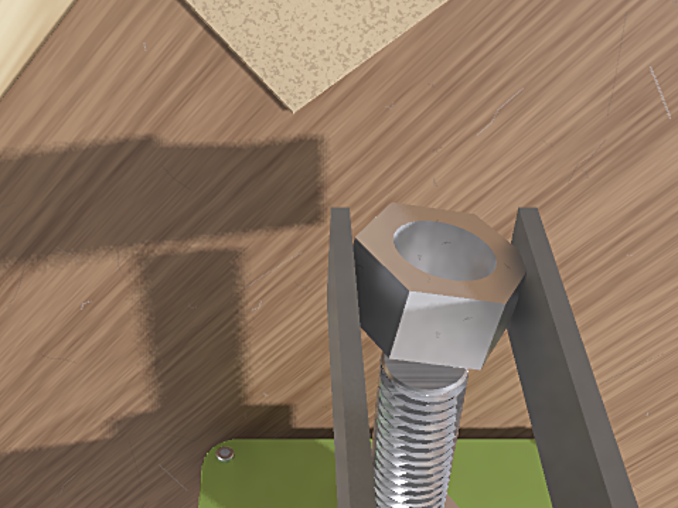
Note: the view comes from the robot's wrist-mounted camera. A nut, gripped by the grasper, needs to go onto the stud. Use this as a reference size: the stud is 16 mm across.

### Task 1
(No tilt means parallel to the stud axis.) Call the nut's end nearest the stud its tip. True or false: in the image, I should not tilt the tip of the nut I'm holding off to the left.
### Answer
True
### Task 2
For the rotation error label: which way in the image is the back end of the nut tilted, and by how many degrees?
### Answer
Right, 8°
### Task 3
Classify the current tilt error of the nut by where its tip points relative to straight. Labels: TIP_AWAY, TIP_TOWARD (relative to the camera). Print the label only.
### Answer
TIP_TOWARD
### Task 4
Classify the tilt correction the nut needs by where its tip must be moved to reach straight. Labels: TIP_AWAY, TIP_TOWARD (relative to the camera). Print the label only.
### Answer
TIP_AWAY
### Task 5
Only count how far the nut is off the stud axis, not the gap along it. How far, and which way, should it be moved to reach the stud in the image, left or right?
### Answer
1 mm right
